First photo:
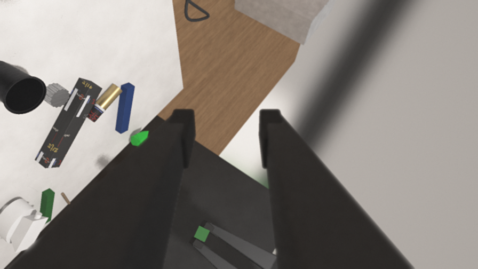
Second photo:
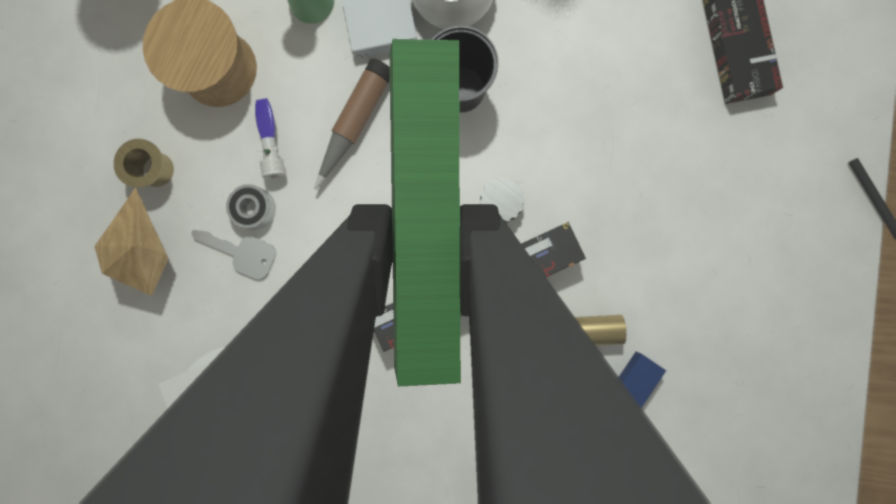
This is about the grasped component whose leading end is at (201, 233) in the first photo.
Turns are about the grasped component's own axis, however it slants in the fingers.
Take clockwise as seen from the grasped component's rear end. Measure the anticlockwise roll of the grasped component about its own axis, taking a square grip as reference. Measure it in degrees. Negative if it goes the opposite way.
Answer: -8
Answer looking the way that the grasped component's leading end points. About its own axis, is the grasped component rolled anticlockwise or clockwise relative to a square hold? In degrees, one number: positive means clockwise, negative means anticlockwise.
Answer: 8
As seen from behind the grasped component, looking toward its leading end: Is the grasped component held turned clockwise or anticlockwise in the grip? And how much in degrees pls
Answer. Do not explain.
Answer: 8° clockwise
